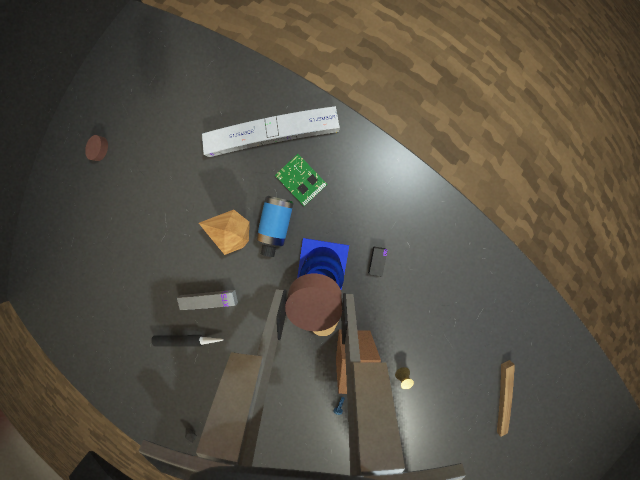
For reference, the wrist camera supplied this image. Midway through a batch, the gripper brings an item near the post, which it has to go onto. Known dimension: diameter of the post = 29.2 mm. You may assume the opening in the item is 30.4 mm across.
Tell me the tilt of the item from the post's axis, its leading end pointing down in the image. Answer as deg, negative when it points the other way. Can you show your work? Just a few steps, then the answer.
Leading end at x=314, y=295
10 mm back along its center line: x=314, y=305
If it were straight, that would be at x=314, y=300
The difference has a component of 4.7 px down in the image
At about 1.52 px/mm, that's 4.7 / 1.52 = 3.1 mm
Its back end leans asin(3.1 / 10) = 18° that way, so its leading end points up in the image
Answer: -18
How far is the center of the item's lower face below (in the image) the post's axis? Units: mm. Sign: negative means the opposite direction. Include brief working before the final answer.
Leading end at x=314, y=295, post at x=321, y=283
Gap along the axis ≈ 42.3 mm
Pushed straight on, it lands at x=316, y=279
Its miss has a component of 3.4 px up in the image
Scale that way ≈ 1.21 px/mm
Offset = 3.4 / 1.21 = 2.8 mm
Answer: -2.8
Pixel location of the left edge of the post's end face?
x=304, y=283
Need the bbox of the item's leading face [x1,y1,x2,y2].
[288, 273, 341, 316]
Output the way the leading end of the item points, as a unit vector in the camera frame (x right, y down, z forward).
[0.01, -0.40, 0.92]
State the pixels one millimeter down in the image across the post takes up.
1.2
